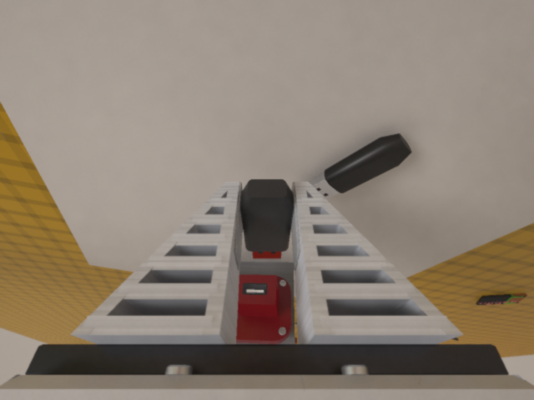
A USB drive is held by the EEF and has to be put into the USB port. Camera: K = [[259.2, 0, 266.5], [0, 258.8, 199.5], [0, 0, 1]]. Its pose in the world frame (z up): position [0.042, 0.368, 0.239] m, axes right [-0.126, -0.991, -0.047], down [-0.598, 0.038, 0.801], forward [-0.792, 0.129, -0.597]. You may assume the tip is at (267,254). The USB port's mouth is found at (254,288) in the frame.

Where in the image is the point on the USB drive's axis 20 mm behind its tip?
(267,229)
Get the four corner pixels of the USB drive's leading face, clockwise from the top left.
(253,249), (280,249), (281,258), (252,258)
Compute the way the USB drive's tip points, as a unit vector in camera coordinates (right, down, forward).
[0.00, 0.62, 0.79]
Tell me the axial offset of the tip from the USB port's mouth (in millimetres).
42.8
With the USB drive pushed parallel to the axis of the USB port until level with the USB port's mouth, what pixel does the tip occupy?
(273,287)
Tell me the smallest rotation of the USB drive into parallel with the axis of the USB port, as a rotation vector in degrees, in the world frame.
[0, -1, 4]
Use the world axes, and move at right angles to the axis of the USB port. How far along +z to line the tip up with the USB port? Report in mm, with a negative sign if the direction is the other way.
1.2
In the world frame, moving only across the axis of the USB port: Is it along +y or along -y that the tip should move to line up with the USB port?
+y
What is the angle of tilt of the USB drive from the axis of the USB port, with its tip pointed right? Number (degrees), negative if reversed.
-5
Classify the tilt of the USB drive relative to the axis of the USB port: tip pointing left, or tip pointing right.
left
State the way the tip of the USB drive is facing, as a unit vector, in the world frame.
[-0.99, 0.13, 0.03]
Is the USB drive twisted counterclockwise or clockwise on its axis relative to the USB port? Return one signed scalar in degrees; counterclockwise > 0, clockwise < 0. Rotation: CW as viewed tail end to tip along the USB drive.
3
